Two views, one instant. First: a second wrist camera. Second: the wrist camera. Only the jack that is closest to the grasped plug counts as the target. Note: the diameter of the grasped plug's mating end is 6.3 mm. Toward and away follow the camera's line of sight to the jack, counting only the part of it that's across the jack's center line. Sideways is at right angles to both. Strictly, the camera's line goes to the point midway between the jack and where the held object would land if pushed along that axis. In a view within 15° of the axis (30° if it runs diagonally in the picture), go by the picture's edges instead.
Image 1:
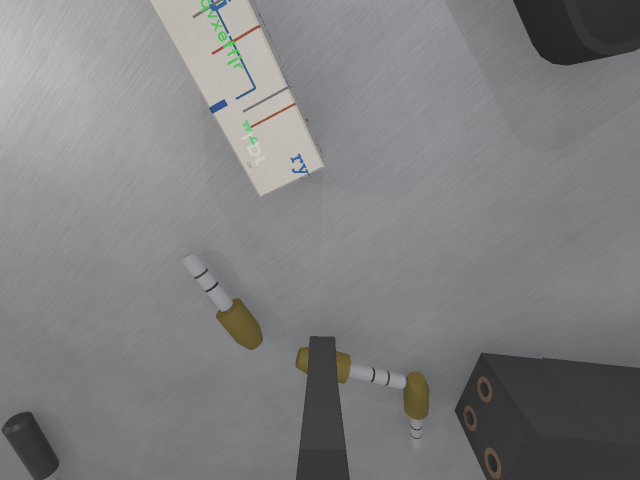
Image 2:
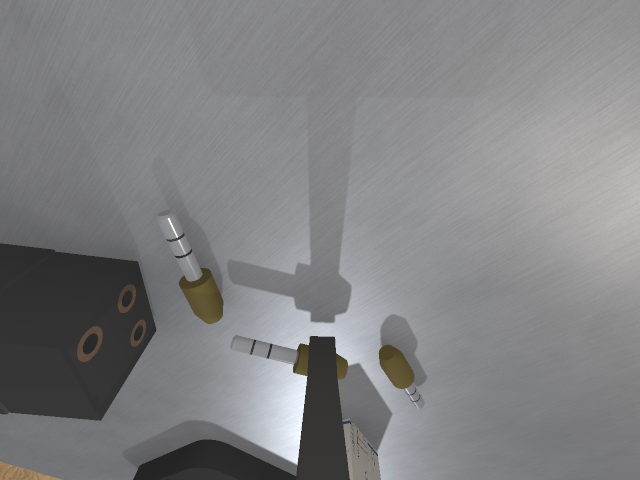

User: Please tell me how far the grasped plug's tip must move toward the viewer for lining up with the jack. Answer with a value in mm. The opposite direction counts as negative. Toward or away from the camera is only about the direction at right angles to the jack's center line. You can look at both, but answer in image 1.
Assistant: +0.5
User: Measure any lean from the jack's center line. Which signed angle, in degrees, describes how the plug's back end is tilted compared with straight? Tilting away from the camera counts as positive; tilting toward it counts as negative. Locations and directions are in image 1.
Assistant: -9°
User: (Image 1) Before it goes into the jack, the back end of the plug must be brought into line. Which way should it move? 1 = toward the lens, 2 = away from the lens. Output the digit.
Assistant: 2
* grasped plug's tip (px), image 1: (403, 382)
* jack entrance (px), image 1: (484, 389)
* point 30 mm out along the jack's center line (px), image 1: (424, 383)
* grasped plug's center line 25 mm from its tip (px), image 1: (355, 370)
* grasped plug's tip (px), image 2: (231, 341)
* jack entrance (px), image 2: (138, 333)
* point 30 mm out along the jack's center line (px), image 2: (208, 340)
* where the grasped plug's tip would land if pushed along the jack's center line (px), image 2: (138, 332)
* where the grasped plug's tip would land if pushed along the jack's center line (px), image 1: (483, 390)
